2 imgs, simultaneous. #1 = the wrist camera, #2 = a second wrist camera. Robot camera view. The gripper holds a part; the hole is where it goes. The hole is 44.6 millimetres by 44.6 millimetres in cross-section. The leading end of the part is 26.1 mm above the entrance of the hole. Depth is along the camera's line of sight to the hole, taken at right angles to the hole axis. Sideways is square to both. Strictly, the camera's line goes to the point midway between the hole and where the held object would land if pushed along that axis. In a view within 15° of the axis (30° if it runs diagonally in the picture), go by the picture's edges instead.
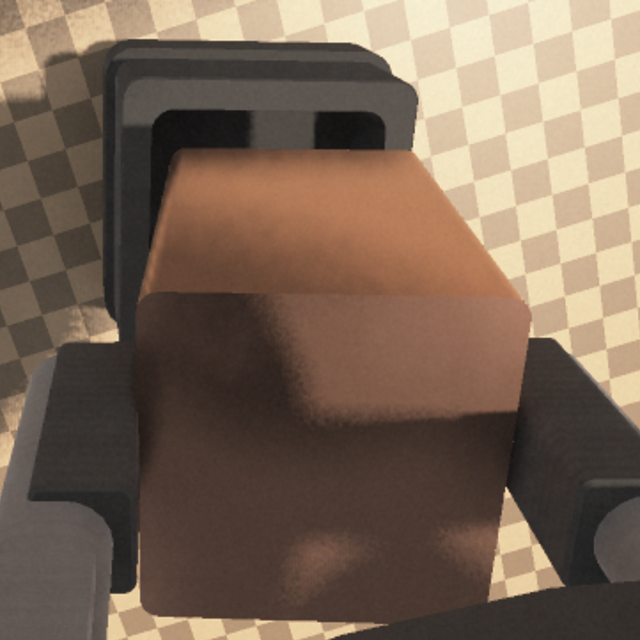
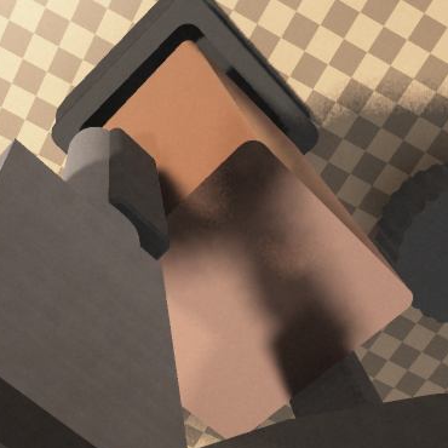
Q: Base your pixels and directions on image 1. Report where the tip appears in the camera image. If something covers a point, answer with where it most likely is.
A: [289, 269]
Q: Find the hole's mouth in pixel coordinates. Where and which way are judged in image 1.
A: [263, 227]
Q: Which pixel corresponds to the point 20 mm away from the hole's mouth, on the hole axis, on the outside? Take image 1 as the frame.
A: [282, 259]
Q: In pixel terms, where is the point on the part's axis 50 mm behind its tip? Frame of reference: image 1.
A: [307, 385]
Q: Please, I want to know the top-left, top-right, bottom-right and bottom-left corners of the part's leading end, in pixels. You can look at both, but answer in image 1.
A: [170, 148], [421, 150], [397, 381], [170, 376]
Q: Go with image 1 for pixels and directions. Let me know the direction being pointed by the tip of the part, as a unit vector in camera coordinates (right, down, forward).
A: [0.05, -0.43, 0.90]
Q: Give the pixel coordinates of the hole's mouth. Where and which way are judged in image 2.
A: [183, 135]
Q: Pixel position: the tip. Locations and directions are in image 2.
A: [186, 157]
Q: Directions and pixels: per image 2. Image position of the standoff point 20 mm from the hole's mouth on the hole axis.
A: [185, 151]
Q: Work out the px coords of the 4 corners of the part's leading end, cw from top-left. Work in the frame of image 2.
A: [188, 35], [302, 152], [184, 260], [69, 161]
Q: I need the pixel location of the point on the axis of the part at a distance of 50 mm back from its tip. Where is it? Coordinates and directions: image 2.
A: [218, 244]
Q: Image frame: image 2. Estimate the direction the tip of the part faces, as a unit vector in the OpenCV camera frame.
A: [-0.05, -0.49, 0.87]
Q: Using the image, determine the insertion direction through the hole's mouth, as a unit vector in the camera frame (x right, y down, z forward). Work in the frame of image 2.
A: [0.05, -0.40, 0.92]
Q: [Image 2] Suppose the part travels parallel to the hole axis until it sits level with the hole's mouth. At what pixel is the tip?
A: [183, 135]
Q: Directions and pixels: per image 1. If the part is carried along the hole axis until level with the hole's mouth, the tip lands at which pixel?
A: [263, 227]
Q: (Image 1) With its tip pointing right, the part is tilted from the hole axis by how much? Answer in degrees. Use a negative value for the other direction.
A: 7
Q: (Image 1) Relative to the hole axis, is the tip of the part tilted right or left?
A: Right
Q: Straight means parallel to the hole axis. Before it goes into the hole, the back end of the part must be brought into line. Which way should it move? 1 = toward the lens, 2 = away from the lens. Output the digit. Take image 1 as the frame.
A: 2
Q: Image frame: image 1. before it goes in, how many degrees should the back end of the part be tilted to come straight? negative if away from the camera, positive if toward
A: -5°
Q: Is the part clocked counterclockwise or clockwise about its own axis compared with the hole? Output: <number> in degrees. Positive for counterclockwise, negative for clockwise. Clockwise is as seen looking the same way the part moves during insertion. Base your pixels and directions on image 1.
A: 2
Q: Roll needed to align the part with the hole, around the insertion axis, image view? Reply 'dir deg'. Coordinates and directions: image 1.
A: cw 2
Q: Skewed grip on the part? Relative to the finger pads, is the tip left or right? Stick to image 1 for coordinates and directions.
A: Right
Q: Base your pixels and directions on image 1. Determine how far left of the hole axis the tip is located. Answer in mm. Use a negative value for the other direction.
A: 0.0
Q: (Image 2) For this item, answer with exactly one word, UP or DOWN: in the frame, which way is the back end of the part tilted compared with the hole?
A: DOWN
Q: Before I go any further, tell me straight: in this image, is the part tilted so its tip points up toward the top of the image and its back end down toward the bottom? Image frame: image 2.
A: Yes
